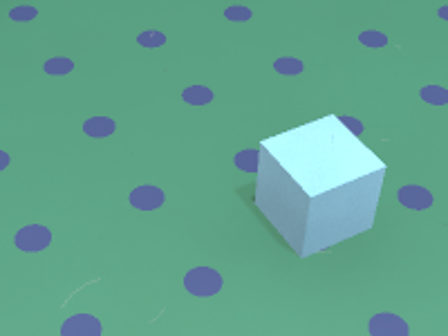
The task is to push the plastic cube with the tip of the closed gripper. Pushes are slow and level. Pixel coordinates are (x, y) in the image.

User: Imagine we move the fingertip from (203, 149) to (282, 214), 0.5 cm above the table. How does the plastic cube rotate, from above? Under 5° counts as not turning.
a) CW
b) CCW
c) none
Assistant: b
